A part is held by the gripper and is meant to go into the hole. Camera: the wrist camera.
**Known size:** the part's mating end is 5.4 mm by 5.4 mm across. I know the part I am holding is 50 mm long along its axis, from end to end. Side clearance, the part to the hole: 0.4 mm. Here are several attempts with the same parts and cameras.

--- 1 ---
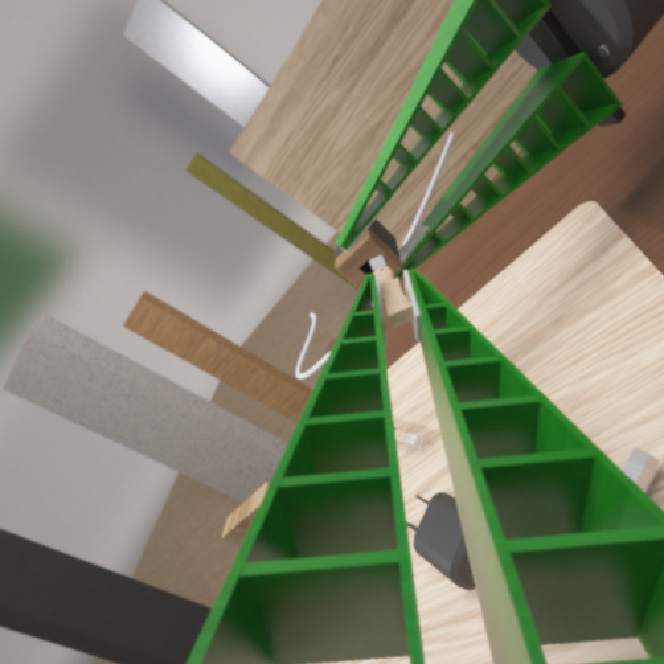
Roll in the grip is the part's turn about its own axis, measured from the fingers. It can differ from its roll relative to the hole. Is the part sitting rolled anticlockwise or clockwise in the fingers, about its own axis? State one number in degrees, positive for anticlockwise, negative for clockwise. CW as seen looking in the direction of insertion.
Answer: 18

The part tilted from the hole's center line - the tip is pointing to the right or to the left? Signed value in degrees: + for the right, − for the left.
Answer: -6

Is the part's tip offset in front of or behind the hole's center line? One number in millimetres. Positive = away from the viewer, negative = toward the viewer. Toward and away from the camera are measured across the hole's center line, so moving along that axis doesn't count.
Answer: -2.4

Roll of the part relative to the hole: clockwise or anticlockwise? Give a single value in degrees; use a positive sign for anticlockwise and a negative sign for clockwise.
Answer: -21

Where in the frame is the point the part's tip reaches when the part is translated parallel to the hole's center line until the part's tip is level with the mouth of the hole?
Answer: (377, 262)

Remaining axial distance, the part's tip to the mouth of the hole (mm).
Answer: 1.1 mm

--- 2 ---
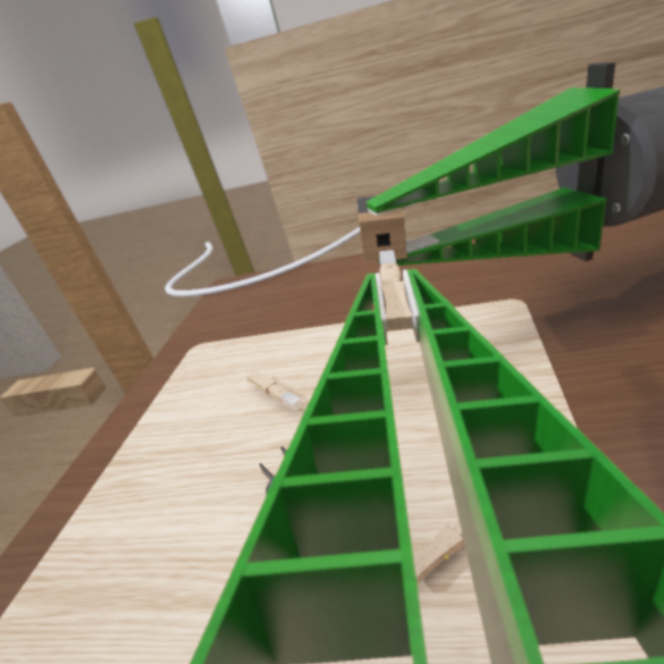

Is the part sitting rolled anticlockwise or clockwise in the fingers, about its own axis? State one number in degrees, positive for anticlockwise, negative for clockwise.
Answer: 0

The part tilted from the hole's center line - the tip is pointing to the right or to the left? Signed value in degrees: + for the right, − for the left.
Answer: 0

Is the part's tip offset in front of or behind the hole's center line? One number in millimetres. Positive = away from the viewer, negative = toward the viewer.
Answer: -0.2

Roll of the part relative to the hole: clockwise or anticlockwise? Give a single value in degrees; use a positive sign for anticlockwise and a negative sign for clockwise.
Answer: 0

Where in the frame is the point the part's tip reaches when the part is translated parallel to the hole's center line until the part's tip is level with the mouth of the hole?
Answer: (383, 239)

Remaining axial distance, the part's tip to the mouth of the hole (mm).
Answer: 19.2 mm

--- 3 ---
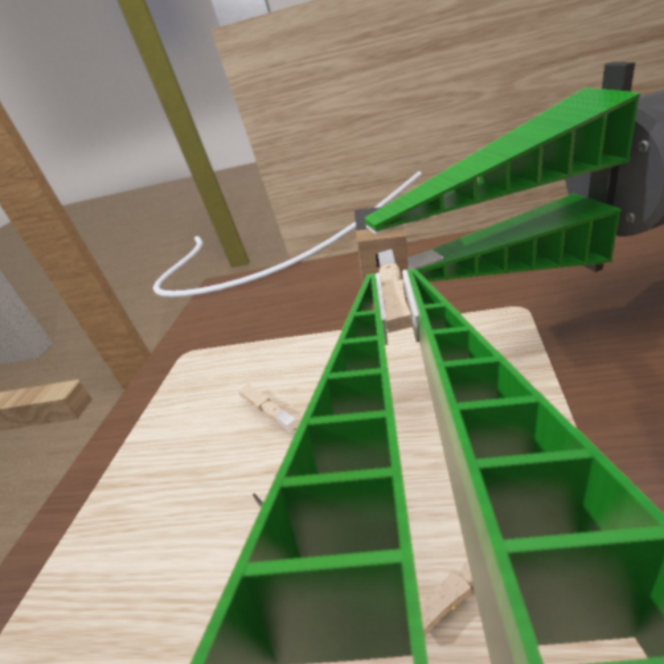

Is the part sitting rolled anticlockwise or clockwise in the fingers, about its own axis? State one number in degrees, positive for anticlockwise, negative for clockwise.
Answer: 11

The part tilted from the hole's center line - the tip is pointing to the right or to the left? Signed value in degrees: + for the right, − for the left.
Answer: 0

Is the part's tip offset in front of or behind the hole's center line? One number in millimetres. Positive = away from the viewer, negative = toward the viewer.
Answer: -1.4

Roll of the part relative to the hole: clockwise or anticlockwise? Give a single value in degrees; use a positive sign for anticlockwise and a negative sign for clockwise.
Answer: 11

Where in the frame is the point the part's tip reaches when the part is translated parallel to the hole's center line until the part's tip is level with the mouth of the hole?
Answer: (386, 256)

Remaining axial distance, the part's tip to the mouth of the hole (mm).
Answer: 0.8 mm

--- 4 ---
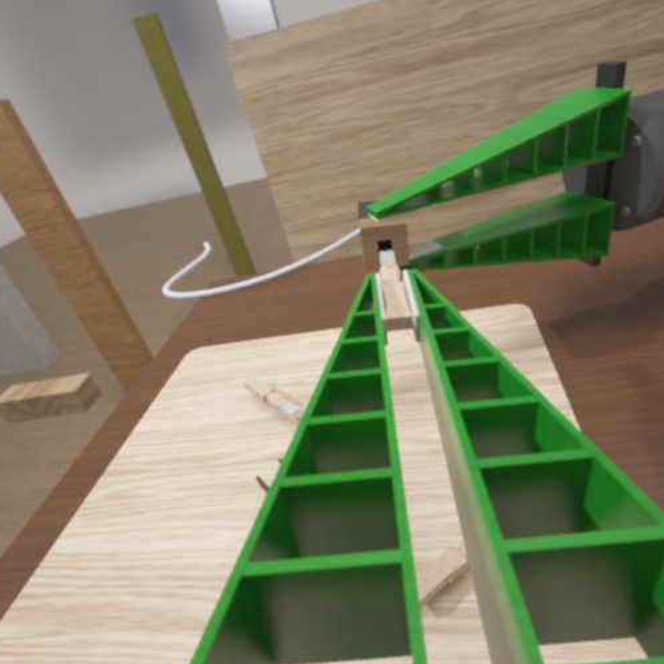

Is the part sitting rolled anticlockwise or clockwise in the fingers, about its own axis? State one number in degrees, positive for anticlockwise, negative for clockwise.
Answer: 0

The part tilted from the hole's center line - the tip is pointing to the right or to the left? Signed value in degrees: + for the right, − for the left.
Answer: 0

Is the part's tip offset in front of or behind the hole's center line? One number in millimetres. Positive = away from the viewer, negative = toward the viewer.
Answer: 0.0

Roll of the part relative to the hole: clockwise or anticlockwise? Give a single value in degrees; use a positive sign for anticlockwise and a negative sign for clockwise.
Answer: 0

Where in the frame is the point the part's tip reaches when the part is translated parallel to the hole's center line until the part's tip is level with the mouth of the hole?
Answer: (384, 246)

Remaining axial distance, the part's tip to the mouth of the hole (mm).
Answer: 10.6 mm

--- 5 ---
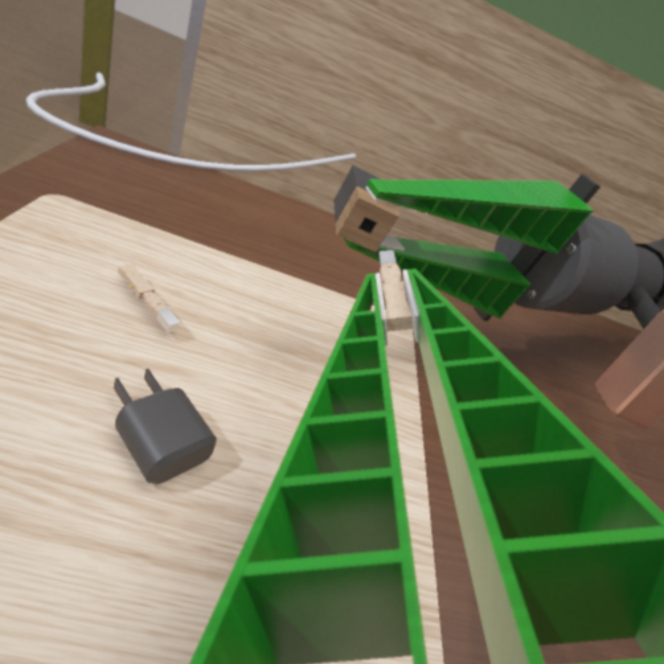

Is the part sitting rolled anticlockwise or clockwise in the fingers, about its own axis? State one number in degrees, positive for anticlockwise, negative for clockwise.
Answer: 0

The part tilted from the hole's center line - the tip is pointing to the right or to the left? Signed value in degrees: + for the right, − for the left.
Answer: 1

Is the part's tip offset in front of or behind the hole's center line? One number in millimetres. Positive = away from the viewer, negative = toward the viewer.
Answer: 7.5

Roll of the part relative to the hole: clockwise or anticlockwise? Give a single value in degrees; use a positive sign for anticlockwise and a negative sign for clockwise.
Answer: 35

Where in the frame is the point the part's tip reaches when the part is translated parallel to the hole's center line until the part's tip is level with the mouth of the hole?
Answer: (382, 238)

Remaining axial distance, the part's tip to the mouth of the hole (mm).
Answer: 15.4 mm
